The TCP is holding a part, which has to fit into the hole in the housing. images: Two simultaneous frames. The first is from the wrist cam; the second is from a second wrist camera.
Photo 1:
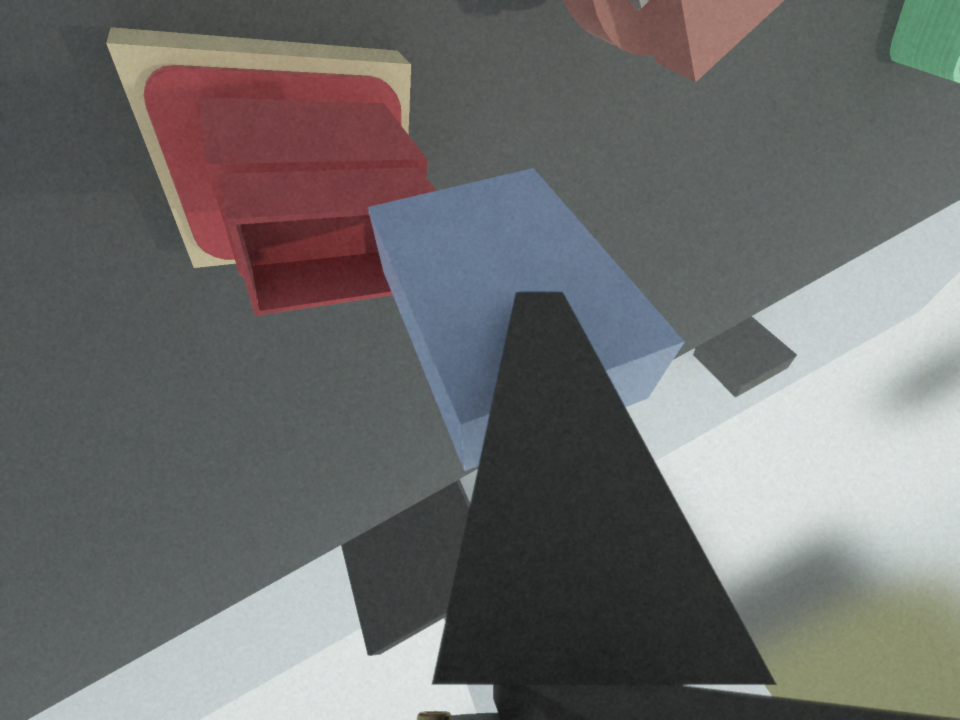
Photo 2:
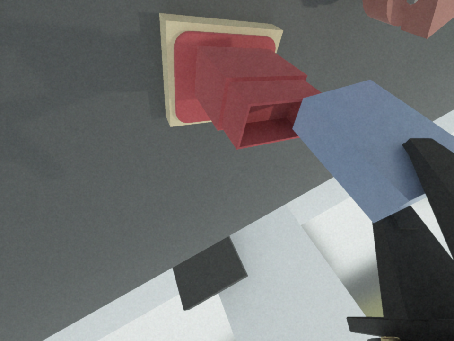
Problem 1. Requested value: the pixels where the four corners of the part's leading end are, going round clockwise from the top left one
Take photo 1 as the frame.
(367, 207), (533, 167), (526, 232), (383, 271)
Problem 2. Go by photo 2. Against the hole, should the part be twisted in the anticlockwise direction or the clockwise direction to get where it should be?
clockwise
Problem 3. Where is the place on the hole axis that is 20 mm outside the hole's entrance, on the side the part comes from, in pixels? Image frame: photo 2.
(308, 150)
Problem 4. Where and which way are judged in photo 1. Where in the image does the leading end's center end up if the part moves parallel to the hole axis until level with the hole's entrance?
(452, 215)
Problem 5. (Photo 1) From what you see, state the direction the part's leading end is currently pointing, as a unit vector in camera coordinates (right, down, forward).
[-0.38, -0.76, 0.53]
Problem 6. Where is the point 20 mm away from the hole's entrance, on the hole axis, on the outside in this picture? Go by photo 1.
(374, 317)
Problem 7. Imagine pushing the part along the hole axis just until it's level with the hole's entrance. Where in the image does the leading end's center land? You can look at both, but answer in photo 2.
(326, 102)
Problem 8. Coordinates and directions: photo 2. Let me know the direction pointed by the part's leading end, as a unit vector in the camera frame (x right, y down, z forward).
[-0.38, -0.76, 0.53]
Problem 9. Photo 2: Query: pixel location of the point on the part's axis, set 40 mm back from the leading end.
(398, 165)
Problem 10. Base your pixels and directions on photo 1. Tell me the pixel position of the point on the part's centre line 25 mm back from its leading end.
(500, 294)
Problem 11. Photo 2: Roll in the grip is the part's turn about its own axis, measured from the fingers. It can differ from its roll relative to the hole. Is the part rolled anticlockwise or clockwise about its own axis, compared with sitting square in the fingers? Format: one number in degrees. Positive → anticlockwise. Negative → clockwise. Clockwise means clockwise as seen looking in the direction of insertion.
0
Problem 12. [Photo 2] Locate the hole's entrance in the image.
(281, 123)
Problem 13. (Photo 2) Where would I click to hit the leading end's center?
(330, 104)
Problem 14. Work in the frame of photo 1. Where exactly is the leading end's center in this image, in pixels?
(456, 221)
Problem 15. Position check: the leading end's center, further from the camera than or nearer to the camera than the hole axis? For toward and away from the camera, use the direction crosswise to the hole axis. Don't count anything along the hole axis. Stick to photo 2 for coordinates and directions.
Further
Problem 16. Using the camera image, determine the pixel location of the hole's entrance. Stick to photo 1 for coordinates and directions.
(350, 260)
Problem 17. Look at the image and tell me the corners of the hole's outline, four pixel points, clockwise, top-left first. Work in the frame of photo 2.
(250, 106), (324, 99), (304, 135), (239, 147)
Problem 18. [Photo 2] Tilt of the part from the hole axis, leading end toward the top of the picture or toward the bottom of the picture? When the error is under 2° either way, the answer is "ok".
Up
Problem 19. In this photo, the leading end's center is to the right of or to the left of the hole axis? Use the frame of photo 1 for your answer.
Right
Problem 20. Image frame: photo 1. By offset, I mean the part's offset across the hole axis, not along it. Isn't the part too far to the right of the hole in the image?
Yes
